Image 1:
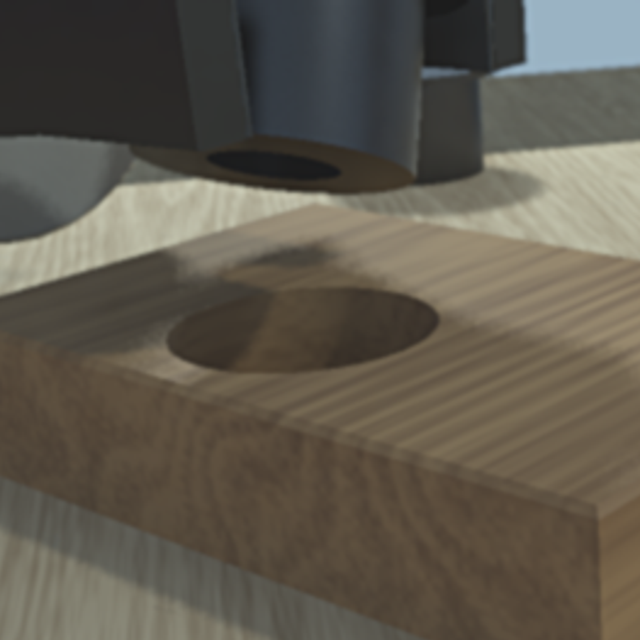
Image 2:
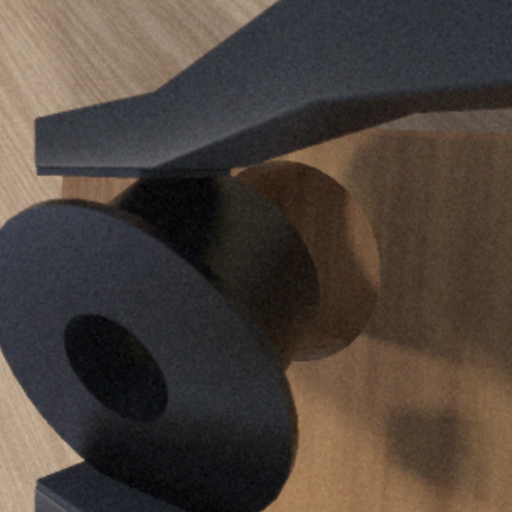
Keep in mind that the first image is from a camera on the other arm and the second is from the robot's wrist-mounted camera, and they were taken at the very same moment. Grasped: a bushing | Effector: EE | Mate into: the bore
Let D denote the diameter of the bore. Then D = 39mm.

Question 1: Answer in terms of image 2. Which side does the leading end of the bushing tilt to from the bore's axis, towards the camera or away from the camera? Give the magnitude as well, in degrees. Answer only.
2° away
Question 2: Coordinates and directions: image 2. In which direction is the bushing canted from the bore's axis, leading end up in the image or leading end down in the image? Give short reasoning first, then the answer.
Leading end at [207, 266]
20 mm back along its center line: [145, 333]
If it were straight, that would be at [123, 279]
The difference has a component of 57.1 px down in the image
At about 6.8 px/mm, that's 57.1 / 6.8 = 8.4 mm
Its rear end leans asin(8.4 / 20) = 25° that way, so its leading end points up in the image
Answer: Up
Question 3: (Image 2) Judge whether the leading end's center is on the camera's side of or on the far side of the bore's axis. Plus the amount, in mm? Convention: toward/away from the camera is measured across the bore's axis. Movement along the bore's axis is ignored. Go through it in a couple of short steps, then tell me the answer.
Image 2: leading end at [207, 266], bore at [280, 259]
Image 1: leading end at [274, 165], bore at [304, 327]
Let g be the gap along the axis, d the offset away from image 2's camera, and s the offset downward in image 2
s ≈ -1.0 mm
In image 2 it looks 12.0 mm out along the axis: 0.56 g + 0.83 d + 0.01 s = 12.0
In image 1 it looks 21.8 mm out along the axis: 0.95 g - 0.15 d + 0.26 s = 21.8
Solving: g = 23.1 mm, d = -1.1 mm
Answer: 1.1 mm to the camera's side
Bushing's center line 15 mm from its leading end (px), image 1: [280, 53]
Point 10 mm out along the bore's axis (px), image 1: [295, 258]
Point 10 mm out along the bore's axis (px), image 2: [249, 264]
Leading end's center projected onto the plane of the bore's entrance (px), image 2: [283, 253]
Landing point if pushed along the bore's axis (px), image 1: [295, 328]
